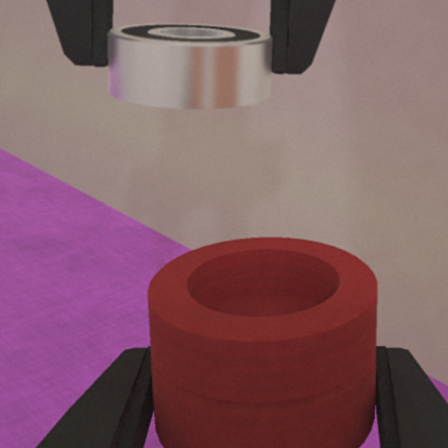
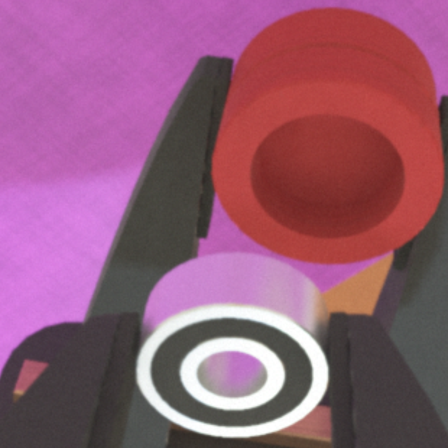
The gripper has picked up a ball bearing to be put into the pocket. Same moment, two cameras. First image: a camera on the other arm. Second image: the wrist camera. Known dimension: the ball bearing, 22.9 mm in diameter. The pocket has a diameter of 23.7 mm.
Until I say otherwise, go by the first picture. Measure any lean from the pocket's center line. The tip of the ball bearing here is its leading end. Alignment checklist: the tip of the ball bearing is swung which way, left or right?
left
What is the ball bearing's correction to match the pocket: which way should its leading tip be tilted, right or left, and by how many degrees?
Right, 3 degrees
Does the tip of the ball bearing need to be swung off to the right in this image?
Yes.
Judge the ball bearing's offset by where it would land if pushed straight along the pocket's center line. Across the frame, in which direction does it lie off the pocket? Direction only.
left
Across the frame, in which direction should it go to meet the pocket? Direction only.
right
